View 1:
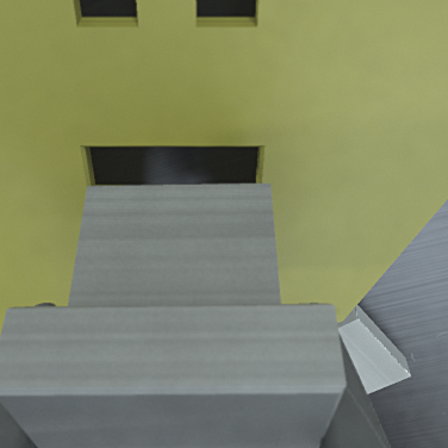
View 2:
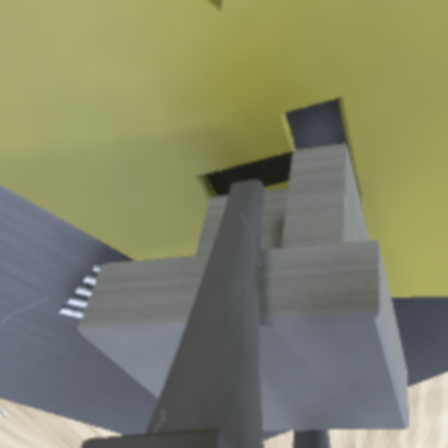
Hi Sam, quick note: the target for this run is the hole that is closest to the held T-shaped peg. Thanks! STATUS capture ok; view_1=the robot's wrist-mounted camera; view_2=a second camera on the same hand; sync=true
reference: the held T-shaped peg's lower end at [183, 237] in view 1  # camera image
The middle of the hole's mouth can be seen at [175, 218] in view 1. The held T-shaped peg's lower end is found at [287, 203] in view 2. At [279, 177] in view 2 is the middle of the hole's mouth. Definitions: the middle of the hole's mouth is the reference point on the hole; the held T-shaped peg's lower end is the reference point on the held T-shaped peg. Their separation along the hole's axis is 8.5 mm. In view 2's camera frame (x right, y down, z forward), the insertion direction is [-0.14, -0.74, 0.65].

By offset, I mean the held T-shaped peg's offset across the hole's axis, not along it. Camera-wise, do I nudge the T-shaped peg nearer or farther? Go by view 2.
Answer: nearer
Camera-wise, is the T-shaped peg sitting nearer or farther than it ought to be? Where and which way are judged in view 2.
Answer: farther
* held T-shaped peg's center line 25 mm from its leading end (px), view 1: [181, 323]
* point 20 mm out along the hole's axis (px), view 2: [288, 229]
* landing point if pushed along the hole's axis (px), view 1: [184, 216]
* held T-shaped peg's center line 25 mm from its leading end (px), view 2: [278, 277]
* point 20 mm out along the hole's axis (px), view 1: [172, 269]
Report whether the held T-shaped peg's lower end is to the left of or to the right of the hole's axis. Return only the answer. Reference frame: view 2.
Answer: right
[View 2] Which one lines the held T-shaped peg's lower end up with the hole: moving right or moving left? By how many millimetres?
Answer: 0.9 mm left
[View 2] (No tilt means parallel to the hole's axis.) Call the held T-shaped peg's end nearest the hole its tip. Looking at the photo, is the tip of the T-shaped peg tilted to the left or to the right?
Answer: To the right.
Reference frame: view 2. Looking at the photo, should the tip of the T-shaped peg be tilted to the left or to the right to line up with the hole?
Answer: To the left.
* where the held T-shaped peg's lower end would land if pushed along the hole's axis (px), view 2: [284, 183]
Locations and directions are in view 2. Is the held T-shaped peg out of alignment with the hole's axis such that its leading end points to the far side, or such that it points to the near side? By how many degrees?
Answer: 2 deg to the near side
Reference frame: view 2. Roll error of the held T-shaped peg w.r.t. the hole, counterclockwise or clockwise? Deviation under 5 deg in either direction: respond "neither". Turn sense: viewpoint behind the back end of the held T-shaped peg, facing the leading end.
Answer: neither
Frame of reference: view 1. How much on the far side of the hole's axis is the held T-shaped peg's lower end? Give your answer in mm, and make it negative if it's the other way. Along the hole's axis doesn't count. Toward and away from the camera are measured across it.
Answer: -0.8
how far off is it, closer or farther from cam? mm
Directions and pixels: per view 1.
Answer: closer, 0.8 mm
